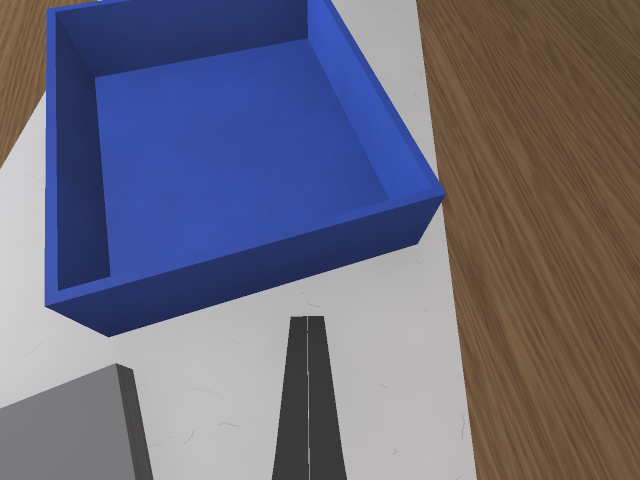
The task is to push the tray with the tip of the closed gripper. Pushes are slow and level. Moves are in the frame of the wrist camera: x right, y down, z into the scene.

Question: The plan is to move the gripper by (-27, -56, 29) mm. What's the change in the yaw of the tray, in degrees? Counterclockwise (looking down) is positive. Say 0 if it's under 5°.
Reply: 0
